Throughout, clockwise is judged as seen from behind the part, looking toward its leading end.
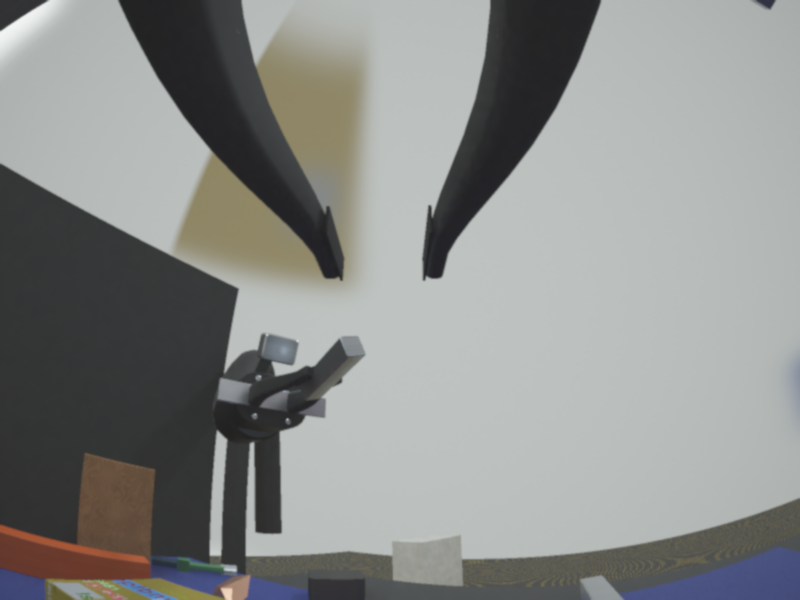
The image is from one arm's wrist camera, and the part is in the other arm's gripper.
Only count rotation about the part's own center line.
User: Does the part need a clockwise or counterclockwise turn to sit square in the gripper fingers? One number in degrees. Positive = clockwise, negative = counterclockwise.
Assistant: -17
